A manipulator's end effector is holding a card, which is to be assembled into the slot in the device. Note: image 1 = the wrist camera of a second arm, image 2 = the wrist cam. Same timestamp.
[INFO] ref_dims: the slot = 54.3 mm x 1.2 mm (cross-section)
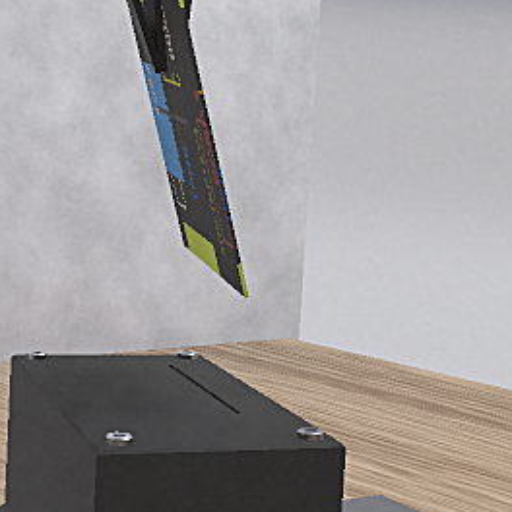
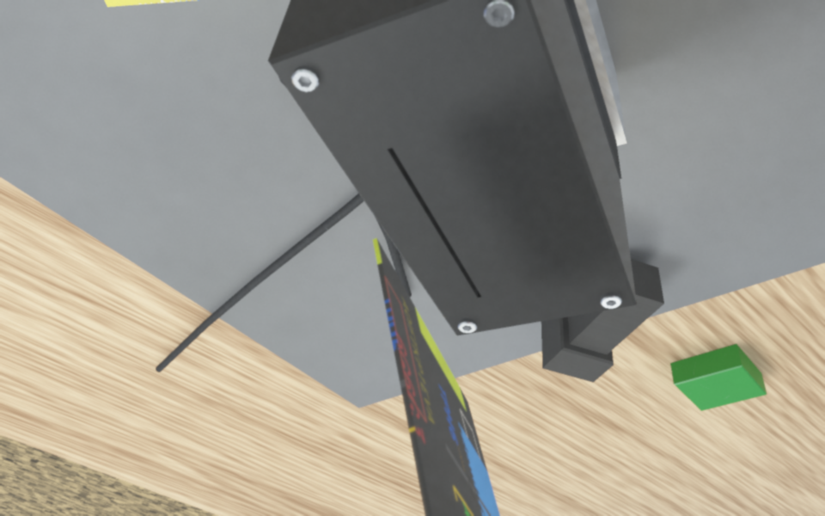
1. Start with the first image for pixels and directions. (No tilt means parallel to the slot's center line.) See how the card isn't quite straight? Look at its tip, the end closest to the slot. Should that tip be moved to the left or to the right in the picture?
Left

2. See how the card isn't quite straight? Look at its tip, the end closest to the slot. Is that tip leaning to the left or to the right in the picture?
Right

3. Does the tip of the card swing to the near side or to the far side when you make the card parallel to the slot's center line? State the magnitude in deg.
Near side, 10°

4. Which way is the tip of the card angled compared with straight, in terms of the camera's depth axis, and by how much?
Away from the camera, 10°

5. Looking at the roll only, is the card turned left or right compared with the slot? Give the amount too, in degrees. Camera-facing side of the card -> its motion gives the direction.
Left, 3°

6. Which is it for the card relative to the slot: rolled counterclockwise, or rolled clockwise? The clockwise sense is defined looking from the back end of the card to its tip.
Clockwise

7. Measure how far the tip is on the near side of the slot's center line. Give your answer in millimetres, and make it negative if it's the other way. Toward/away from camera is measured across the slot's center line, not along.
0
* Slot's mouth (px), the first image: (202, 387)
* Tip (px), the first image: (213, 269)
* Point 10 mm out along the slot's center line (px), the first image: (204, 345)
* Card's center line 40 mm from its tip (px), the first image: (175, 101)
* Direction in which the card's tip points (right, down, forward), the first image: [0.20, 0.94, 0.27]
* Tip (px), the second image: (425, 329)
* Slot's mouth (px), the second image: (439, 231)
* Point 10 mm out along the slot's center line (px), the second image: (436, 263)
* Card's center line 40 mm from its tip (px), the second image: (466, 494)
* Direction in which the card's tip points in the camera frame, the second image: [-0.16, -0.61, 0.77]
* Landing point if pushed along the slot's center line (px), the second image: (434, 231)
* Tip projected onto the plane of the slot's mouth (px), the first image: (207, 387)

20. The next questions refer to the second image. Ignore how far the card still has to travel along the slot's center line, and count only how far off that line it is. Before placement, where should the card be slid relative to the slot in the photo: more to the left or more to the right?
It should be slid more to the right.
